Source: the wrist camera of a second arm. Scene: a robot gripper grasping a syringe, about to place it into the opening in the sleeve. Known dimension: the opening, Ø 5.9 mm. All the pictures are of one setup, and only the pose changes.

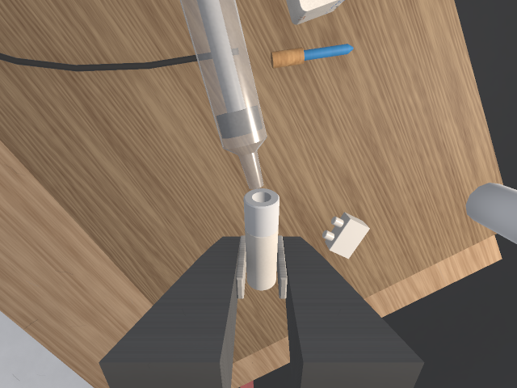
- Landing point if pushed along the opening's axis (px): (256, 199)

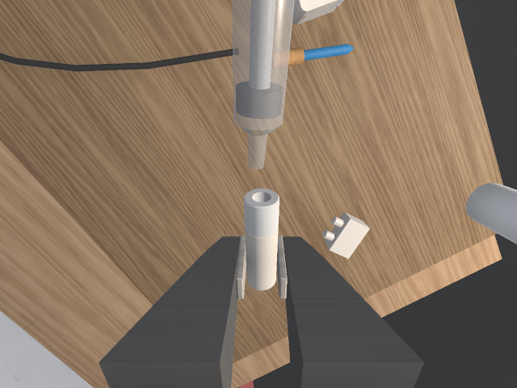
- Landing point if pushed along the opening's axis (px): (256, 196)

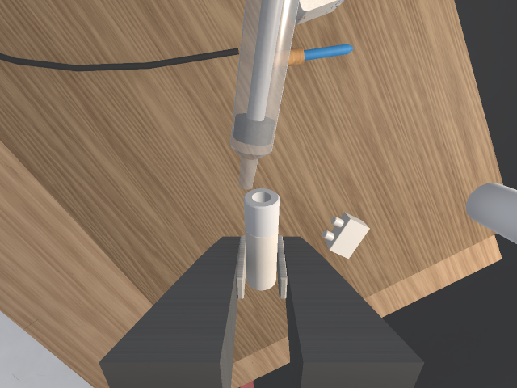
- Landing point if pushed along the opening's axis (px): (245, 187)

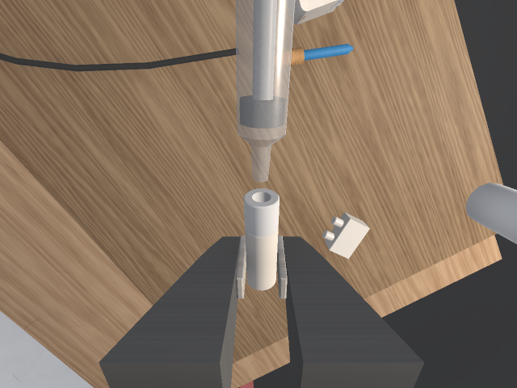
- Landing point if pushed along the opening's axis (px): (260, 201)

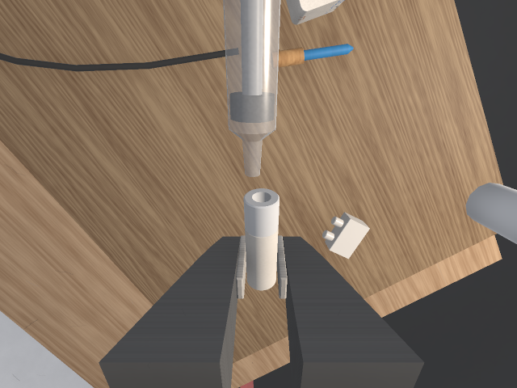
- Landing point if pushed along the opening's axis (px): (252, 198)

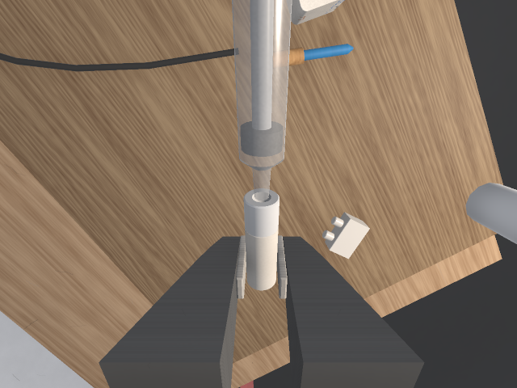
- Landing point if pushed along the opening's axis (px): (261, 197)

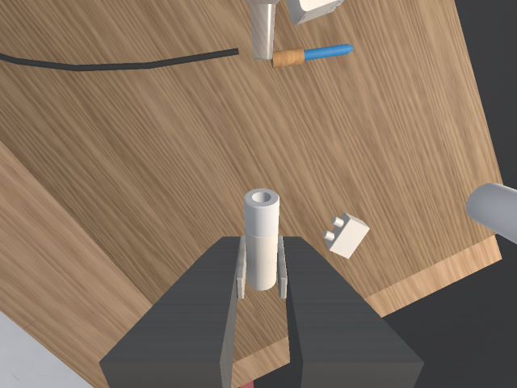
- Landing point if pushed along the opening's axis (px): (262, 197)

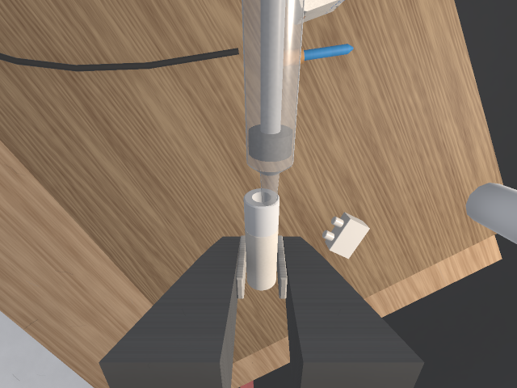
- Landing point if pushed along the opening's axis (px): (269, 202)
